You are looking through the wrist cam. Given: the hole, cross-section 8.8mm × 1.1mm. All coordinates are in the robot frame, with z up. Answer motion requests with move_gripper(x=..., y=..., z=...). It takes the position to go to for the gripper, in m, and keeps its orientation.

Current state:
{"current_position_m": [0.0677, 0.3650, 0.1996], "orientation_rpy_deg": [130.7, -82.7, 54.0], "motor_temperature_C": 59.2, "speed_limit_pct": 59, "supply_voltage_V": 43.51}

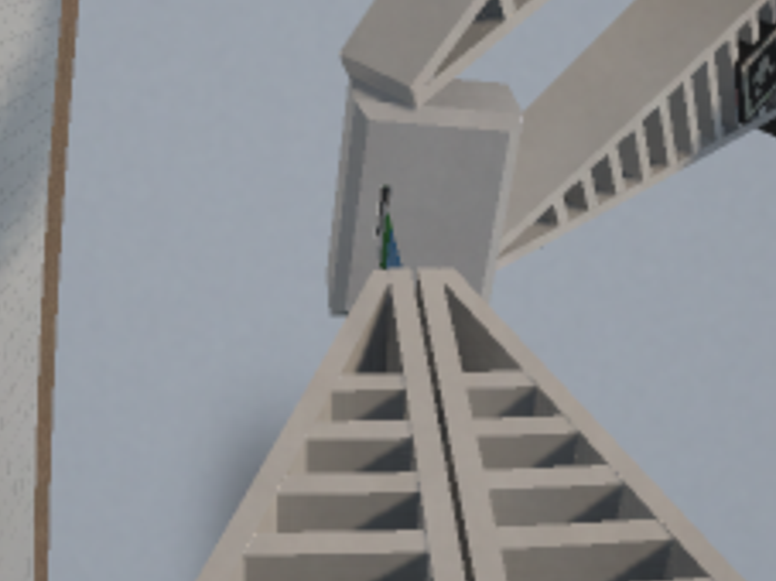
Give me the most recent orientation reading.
[130.7, -82.7, 54.0]
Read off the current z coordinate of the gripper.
0.1996
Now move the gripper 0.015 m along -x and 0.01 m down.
move_gripper(x=0.0527, y=0.3650, z=0.1896)
